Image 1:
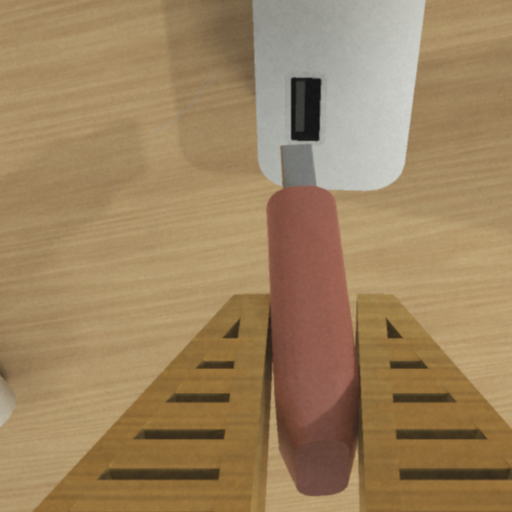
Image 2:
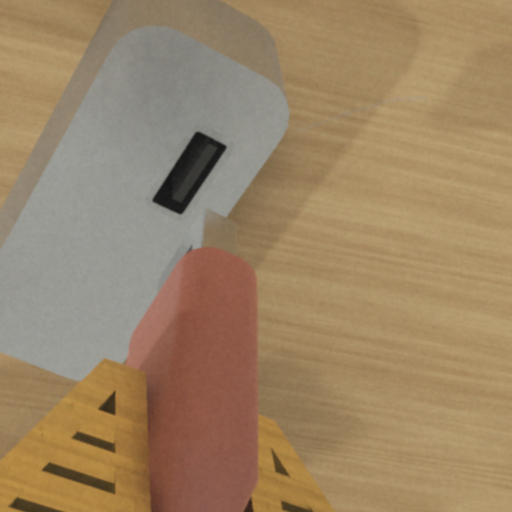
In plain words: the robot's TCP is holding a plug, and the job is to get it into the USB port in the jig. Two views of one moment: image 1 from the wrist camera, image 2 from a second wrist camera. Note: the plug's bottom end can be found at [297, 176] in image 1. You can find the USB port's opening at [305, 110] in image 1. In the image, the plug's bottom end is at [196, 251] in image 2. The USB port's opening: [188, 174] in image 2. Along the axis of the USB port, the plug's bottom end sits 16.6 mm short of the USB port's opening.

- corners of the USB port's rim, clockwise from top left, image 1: [290, 76], [321, 77], [319, 141], [290, 140]
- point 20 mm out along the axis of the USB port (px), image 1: [302, 193]
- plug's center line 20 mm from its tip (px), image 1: [305, 278]
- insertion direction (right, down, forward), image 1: [0.00, -0.71, 0.70]
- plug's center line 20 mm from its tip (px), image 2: [188, 357]
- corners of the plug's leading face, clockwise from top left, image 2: [204, 205], [238, 222], [190, 294], [157, 279]
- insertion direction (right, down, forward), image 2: [-0.02, -0.65, 0.76]
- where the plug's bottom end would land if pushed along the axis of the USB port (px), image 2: [193, 178]
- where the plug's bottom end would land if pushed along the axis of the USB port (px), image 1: [300, 108]

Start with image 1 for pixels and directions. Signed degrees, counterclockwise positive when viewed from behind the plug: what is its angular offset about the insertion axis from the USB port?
+2

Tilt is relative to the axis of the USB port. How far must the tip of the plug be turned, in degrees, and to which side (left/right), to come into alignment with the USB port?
5 degrees, right

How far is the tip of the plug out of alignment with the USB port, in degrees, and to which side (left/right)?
5 degrees, left

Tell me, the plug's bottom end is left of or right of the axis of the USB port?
left

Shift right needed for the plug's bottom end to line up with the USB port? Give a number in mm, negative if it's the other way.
1

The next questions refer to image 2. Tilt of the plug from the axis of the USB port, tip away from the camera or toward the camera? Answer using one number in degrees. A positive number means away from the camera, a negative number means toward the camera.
3

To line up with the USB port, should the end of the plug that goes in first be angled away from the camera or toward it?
toward
